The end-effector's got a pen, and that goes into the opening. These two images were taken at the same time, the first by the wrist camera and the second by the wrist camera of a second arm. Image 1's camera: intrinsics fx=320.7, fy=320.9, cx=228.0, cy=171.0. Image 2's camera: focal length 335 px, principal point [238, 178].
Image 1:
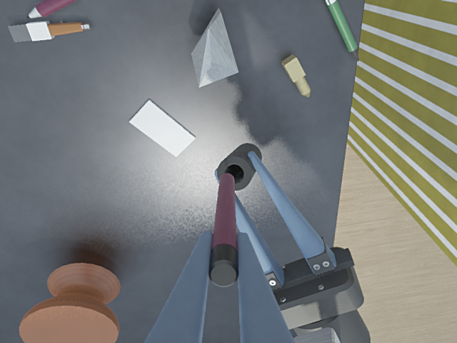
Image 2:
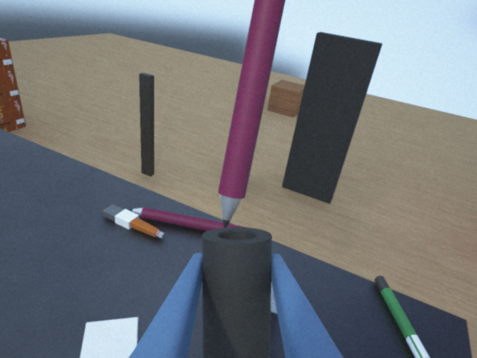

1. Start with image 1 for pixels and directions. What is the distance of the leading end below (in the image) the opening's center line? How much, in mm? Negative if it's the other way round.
1

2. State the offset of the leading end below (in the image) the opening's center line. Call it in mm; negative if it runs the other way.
1

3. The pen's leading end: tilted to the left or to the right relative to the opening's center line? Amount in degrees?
Left, 12 degrees
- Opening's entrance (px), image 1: [234, 173]
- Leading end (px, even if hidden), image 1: [227, 175]
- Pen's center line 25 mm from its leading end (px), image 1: [226, 184]
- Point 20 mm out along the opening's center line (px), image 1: [228, 180]
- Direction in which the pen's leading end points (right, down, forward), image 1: [0.00, -0.25, 0.97]
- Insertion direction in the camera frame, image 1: [0.22, -0.24, 0.95]
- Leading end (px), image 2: [225, 227]
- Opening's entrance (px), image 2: [237, 234]
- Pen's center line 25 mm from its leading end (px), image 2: [237, 166]
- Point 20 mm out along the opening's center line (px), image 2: [237, 184]
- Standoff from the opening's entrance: 3 mm
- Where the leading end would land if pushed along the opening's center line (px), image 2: [225, 233]
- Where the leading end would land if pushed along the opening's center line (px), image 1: [227, 174]

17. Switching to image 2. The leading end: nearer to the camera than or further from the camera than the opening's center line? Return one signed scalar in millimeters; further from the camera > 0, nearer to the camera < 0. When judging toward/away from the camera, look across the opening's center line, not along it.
2
